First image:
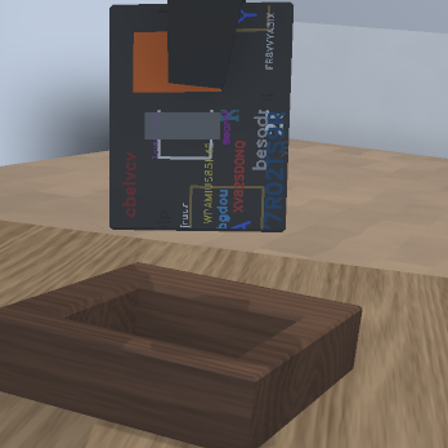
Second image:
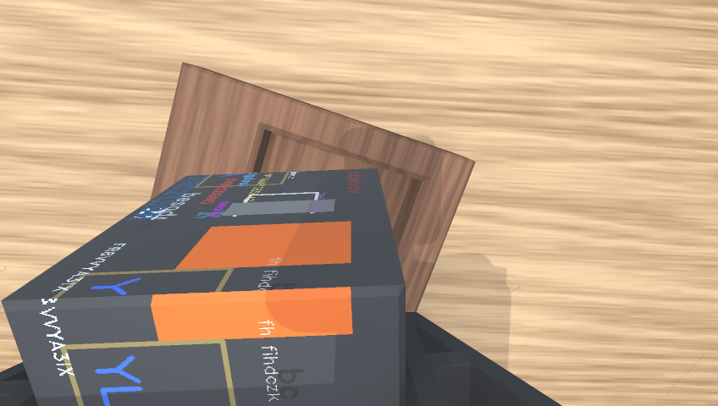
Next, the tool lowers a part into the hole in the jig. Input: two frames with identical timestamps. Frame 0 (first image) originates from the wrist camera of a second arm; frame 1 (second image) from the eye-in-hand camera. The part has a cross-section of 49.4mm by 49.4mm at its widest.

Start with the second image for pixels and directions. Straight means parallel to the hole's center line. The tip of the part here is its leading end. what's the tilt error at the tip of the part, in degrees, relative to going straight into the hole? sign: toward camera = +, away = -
+6°
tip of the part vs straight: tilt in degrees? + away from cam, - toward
-6°
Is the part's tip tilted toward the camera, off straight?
Yes.
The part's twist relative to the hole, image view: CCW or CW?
CCW
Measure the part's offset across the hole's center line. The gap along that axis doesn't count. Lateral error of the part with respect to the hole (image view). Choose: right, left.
Left
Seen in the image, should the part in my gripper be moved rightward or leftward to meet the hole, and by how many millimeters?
Rightward, 7.1 mm
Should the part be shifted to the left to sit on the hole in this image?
No
